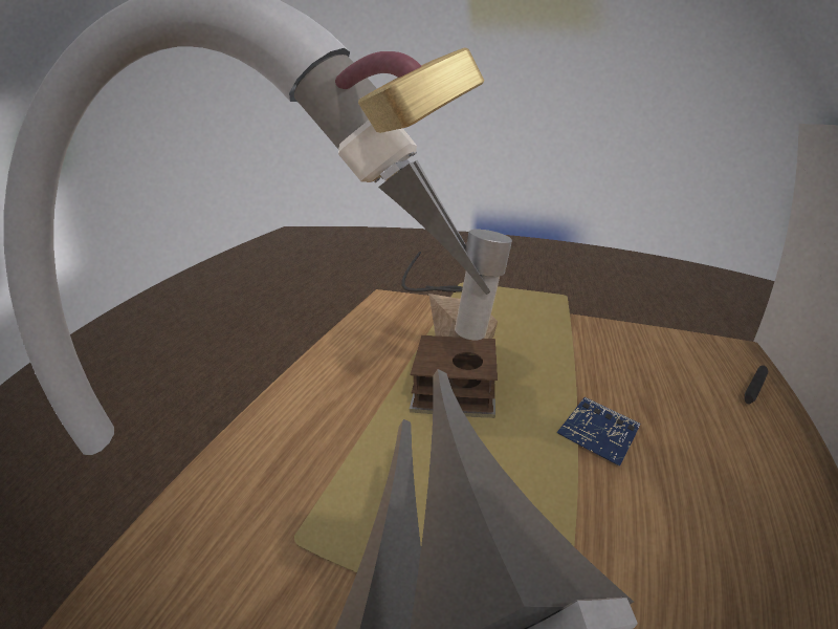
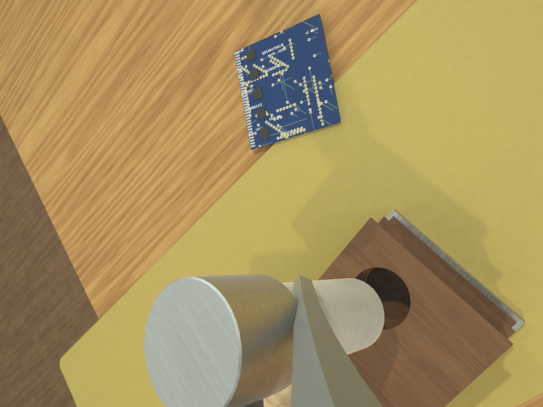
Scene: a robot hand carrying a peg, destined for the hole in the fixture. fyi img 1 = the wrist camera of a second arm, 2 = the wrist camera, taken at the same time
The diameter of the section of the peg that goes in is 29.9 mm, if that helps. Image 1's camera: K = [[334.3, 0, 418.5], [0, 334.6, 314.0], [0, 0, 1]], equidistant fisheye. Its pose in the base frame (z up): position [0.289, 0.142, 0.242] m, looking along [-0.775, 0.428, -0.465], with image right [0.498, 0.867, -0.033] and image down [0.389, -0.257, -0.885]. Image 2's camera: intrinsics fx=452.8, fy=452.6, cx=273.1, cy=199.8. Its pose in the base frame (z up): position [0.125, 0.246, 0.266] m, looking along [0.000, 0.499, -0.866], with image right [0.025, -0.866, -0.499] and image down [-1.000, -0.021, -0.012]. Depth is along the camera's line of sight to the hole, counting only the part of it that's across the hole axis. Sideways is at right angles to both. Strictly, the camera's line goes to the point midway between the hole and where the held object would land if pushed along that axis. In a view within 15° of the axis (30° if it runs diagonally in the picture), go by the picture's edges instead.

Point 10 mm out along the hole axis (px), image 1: [468, 352]
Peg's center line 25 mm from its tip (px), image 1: [475, 307]
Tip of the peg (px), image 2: [351, 313]
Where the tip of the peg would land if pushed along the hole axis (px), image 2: [374, 300]
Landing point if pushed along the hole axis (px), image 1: [468, 359]
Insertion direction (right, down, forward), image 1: [0.03, 0.88, 0.46]
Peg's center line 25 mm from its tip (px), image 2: [321, 319]
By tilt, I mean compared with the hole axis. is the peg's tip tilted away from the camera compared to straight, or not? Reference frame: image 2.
no
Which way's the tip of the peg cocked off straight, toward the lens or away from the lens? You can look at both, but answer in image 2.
Toward
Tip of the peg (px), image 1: [470, 331]
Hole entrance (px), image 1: [467, 360]
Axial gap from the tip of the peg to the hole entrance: 32.5 mm
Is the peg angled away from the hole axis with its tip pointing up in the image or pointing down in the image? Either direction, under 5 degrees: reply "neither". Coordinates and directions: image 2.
Down
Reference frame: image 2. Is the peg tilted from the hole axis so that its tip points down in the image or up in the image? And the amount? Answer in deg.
8 degrees down
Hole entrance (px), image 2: [378, 298]
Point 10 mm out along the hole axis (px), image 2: [372, 302]
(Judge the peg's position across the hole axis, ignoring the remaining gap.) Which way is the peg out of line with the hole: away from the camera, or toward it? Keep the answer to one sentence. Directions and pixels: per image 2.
It is out of line away from the camera.
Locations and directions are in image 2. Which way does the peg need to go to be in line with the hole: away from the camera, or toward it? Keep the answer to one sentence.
It needs to go toward the camera.
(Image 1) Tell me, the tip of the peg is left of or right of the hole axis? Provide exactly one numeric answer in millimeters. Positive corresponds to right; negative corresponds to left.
+1.0
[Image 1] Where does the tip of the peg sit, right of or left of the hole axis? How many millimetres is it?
1.0 mm right
